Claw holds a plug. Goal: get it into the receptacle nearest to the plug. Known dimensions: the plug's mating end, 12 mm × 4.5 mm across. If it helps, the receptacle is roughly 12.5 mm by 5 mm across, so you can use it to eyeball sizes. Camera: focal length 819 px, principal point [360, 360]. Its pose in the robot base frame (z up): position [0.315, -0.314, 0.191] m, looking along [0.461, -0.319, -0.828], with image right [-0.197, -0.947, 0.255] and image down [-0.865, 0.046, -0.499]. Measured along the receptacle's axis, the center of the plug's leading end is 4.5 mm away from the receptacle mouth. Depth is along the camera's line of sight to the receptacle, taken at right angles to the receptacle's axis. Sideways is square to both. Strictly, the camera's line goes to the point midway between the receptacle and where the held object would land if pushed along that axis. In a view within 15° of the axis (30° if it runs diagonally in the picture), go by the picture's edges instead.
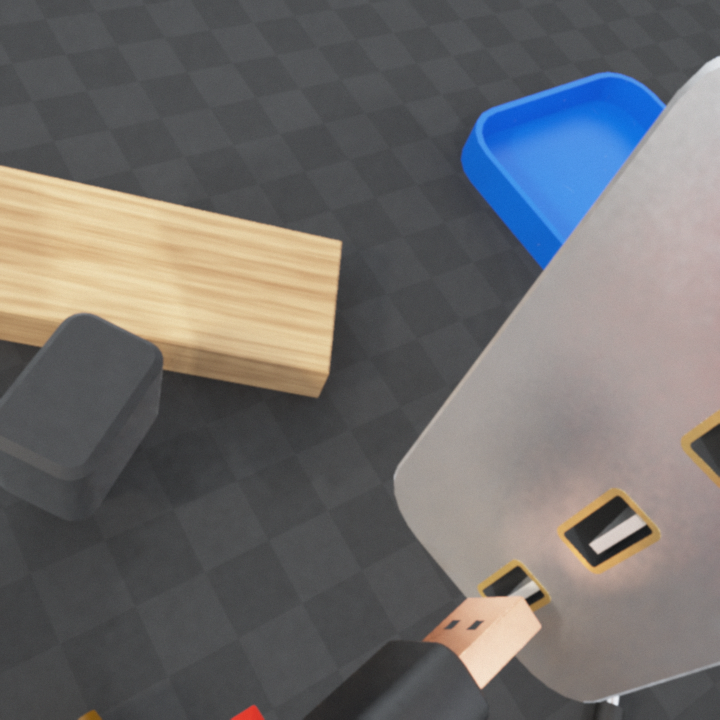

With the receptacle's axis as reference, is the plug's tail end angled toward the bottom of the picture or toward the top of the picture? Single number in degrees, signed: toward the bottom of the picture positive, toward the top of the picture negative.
0
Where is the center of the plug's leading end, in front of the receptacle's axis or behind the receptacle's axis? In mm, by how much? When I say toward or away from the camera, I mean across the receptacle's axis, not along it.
In front, 3.4 mm
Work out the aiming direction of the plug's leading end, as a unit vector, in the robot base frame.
[0.49, -0.87, 0.00]
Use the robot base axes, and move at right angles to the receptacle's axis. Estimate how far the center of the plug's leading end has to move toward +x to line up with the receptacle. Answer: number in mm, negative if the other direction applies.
0.5
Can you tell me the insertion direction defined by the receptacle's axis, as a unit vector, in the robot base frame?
[0.49, -0.87, 0.00]
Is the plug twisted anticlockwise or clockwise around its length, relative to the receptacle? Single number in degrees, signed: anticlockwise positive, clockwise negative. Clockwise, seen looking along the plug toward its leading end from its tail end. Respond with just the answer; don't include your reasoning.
-17
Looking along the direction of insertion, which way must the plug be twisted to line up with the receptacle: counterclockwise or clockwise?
counterclockwise
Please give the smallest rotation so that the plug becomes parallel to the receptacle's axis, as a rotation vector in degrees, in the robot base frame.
[0, 0, 0]
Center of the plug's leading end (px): [503, 611]
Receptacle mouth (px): [512, 593]
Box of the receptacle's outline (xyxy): [481, 564, 546, 619]
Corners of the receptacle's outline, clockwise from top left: [481, 590], [518, 564], [546, 596], [505, 619]
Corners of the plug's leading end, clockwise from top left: [468, 597], [522, 595], [543, 627], [486, 626]
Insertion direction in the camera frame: [0.73, -0.47, 0.50]
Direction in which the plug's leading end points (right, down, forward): [0.73, -0.47, 0.50]
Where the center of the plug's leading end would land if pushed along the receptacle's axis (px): [526, 589]
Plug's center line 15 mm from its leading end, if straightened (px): [420, 692]
